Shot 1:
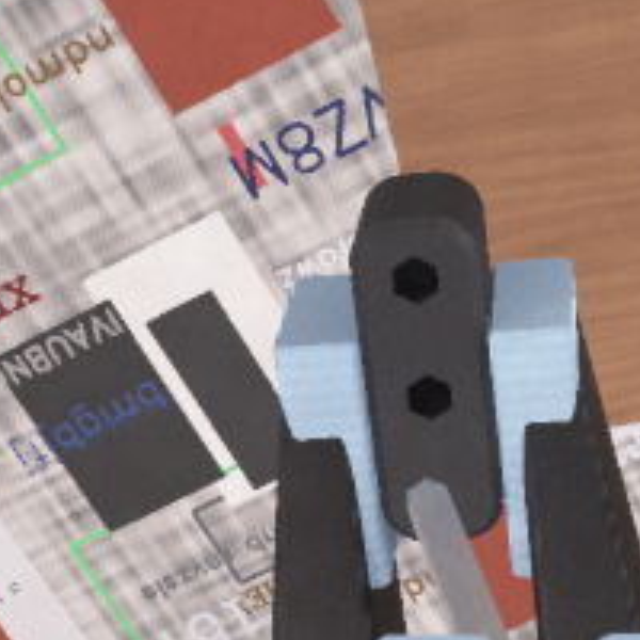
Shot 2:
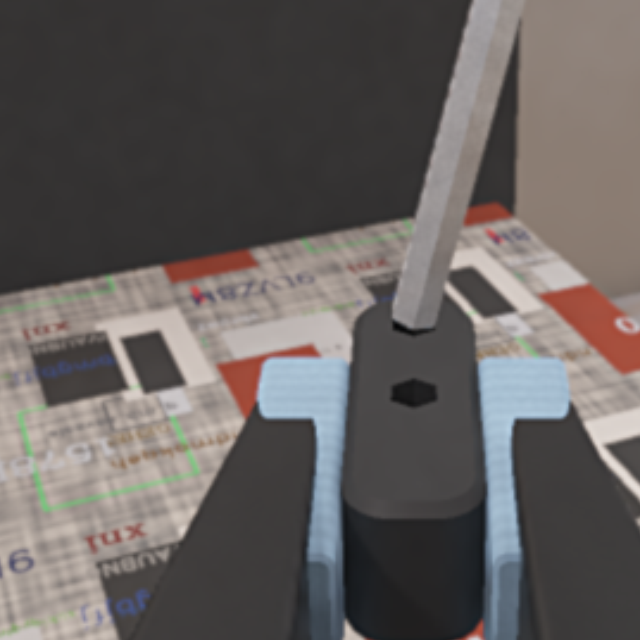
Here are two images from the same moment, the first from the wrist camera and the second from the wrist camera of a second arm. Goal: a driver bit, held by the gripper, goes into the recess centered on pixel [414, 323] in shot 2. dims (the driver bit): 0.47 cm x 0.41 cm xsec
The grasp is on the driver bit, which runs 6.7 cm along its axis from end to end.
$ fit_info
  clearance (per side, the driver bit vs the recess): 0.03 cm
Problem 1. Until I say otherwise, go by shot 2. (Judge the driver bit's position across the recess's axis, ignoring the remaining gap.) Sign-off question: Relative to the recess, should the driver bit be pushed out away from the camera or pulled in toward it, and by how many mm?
Out away from the camera, 19 mm
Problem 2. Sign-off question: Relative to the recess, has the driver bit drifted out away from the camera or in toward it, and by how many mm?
In toward the camera, 19 mm
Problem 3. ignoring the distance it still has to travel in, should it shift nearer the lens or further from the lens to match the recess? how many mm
further from the lens, 19 mm
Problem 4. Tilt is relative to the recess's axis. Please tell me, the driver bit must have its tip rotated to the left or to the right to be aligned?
To the right.
